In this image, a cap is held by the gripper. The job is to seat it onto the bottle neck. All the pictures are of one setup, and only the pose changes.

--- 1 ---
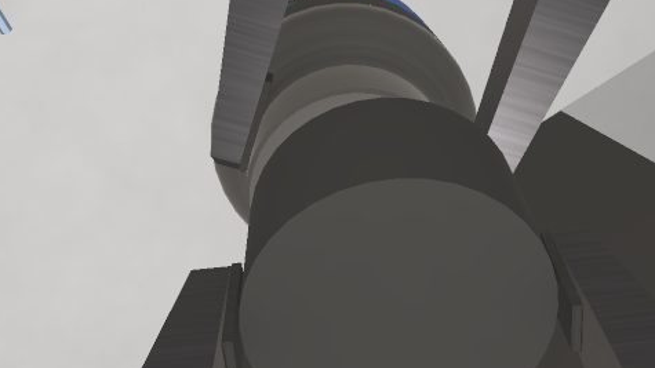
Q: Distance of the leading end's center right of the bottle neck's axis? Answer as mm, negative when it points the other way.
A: 4.0
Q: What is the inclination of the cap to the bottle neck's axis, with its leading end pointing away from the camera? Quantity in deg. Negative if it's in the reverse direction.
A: -10

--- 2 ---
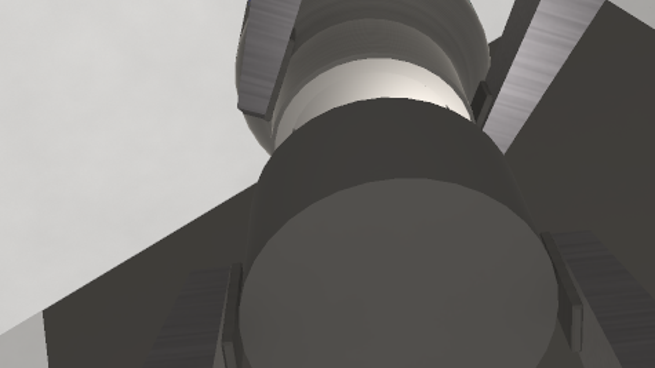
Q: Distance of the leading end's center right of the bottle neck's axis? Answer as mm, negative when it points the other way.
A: 0.0
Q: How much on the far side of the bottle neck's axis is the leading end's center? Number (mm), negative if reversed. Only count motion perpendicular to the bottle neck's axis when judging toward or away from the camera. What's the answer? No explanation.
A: 0.0
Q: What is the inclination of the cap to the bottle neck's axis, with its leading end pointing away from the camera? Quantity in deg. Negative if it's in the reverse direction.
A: 0

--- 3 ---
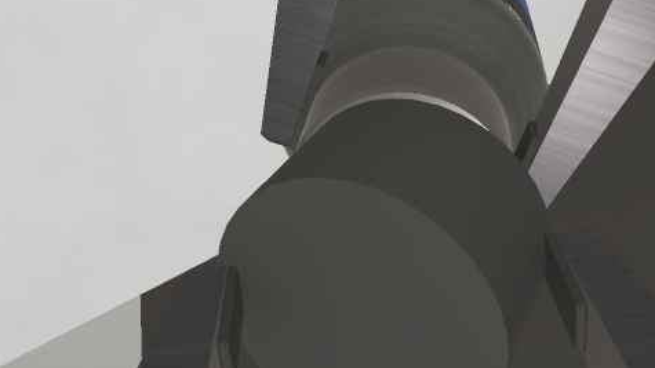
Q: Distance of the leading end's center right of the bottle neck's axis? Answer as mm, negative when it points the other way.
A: 3.1
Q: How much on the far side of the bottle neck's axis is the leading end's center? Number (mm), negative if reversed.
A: -0.5
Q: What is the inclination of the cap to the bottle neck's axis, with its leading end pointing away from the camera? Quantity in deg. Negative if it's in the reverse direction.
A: -3

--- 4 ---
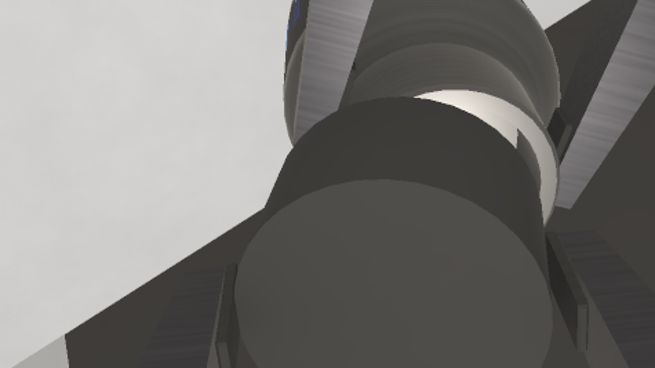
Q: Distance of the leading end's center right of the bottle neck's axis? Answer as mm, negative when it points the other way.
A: -8.1

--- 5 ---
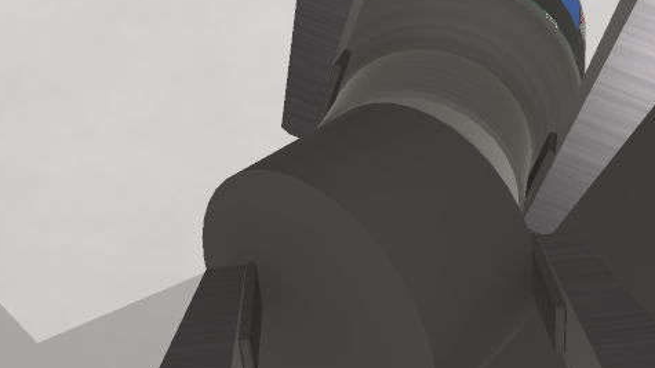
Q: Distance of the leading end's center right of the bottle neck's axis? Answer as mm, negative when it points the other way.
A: 3.1
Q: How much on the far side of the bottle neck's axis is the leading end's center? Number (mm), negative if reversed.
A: -2.4
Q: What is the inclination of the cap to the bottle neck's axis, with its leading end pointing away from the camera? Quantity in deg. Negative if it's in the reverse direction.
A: -9

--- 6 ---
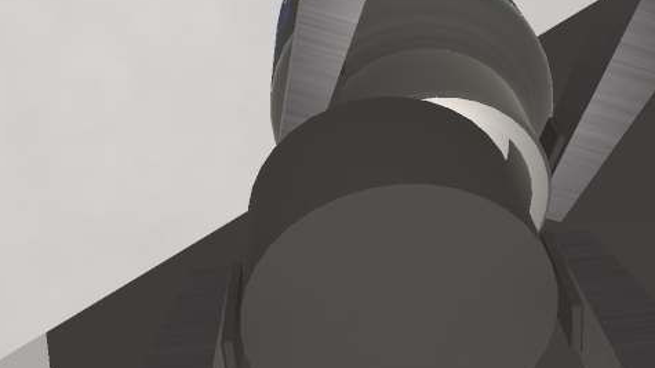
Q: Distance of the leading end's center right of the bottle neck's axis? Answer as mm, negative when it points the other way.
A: -9.4
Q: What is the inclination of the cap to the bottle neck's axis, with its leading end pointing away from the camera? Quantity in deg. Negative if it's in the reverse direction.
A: -2

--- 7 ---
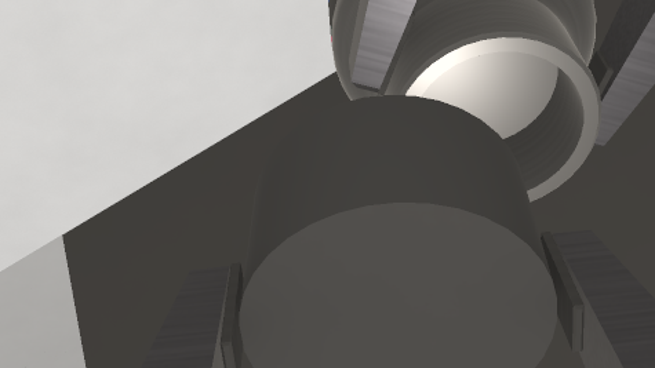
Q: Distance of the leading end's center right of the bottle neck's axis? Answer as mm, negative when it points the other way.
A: -21.8
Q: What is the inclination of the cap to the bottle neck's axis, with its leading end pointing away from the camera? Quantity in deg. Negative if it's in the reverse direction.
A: -1
